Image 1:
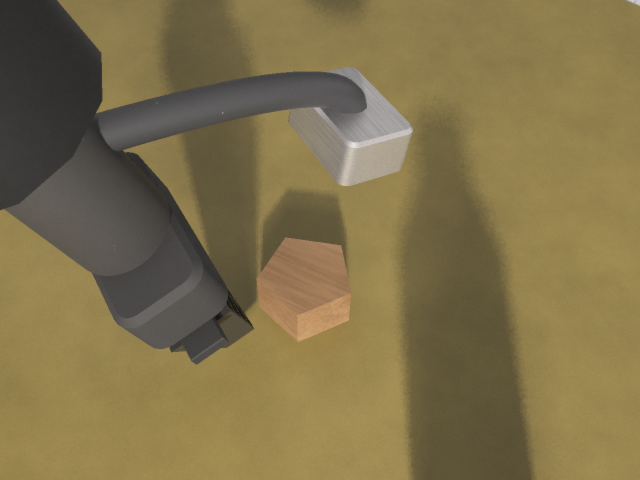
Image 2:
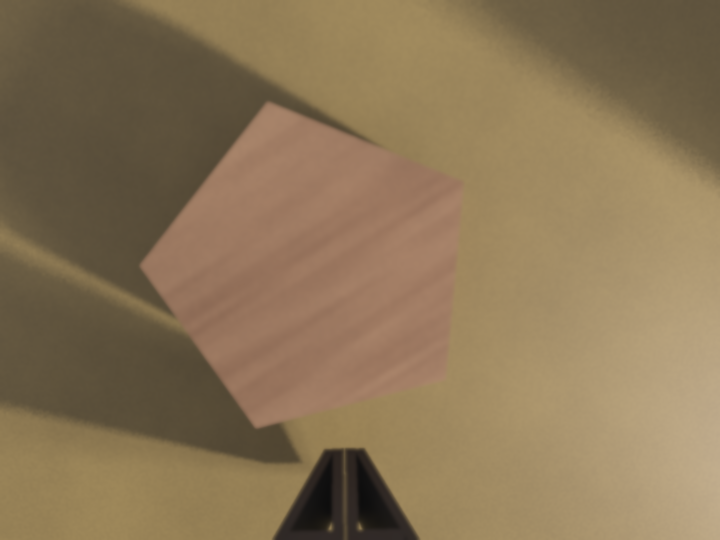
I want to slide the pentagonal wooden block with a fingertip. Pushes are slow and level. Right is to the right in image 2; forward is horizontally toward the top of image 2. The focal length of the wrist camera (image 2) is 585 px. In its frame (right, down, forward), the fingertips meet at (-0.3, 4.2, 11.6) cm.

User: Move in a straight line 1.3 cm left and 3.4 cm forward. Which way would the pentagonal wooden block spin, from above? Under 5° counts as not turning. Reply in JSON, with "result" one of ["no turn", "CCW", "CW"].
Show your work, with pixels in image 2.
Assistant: The push goes from (344, 481) to (274, 313).
In image 2, it goes mostly up.
The center of mass is at (318, 261).
The push's line passes left of the center of mass.
Pushing up, left of the center of mass, turns it clockwise.
Answer: {"result": "CW"}
